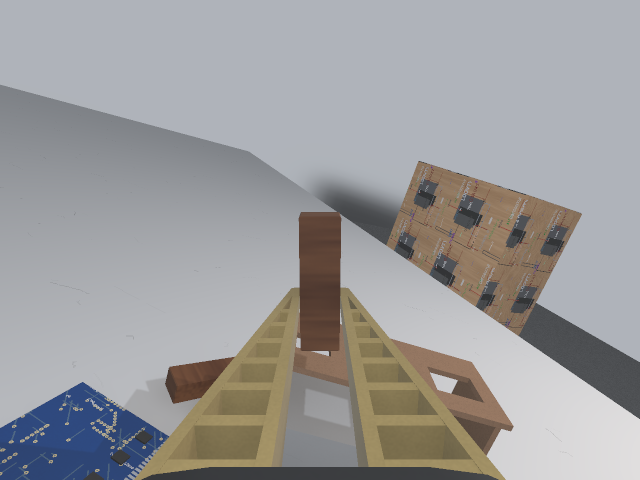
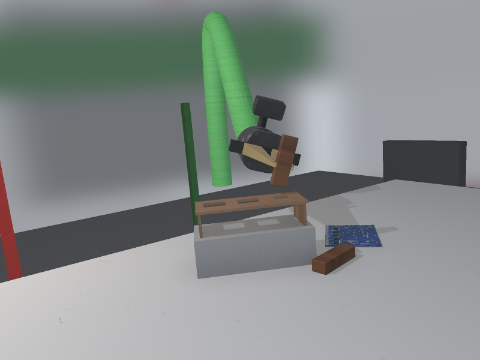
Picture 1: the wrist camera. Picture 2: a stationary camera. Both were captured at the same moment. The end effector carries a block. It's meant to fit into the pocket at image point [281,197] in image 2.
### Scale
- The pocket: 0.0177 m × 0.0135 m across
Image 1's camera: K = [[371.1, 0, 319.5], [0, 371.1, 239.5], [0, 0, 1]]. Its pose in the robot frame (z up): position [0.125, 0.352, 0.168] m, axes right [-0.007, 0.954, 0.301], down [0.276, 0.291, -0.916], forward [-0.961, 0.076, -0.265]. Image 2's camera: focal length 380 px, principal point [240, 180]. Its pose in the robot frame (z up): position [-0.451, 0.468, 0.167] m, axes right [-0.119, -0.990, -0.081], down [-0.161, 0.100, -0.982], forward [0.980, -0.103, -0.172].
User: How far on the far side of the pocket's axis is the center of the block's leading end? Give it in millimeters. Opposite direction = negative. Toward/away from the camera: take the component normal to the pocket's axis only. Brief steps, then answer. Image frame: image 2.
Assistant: Image 2: bottom at [277, 185], pocket at [281, 197]
Image 1: bottom at [319, 344], pocket at [313, 344]
Let g be the gap along the axis, d the offset away from image 2's camera, and s the offset to the right in image 2
s ≈ -3.4 mm
In image 2 it looks 13.6 mm out along the axis: 0.97 g + 0.22 d = 13.6
In image 1 it looks 1.0 mm out along the axis: 0.86 g - 0.51 d + 0.02 s = 1.0
Solving: g = 10.5 mm, d = 15.6 mm
=> +15.6
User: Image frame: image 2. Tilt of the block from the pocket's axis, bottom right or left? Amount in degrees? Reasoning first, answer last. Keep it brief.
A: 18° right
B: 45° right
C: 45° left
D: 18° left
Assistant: Bottom at [277, 185]
50 mm back along its center line: [288, 143]
If it were straight, that would be at [274, 142]
The difference has a component of 13.3 px right
At about 0.88 px/mm, that's 13.3 / 0.88 = 15.1 mm
Its tail end leans asin(15.1 / 50) = 18° that way, so its bottom points left
=> D
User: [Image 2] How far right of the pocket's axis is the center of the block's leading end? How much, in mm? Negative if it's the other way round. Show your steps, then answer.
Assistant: Bottom at [277, 185], pocket at [281, 197]
Gap along the axis ≈ 10.4 mm
Pushed straight in, it lands at [278, 194]
Its miss has a component of 3.0 px left
Scale that way ≈ 0.87 px/mm
Offset = 3.0 / 0.87 = 3.4 mm
=> -3.4
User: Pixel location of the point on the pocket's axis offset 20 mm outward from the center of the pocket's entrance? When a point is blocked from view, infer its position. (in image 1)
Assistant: [325, 309]
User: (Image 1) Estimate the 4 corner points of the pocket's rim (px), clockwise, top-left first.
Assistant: [297, 332], [330, 341], [330, 356], [295, 346]
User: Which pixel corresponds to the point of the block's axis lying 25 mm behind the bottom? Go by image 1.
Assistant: [319, 291]
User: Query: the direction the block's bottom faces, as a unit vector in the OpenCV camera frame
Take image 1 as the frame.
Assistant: [0.00, 0.97, 0.23]
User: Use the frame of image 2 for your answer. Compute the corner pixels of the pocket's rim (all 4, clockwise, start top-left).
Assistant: [272, 196], [287, 195], [290, 197], [275, 199]
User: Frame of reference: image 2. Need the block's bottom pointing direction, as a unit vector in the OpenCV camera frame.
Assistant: [-0.23, 0.96, 0.18]
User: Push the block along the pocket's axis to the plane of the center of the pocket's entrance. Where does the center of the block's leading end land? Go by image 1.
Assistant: [313, 363]
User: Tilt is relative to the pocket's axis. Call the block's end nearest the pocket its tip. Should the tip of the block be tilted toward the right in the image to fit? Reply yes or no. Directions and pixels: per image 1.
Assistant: no
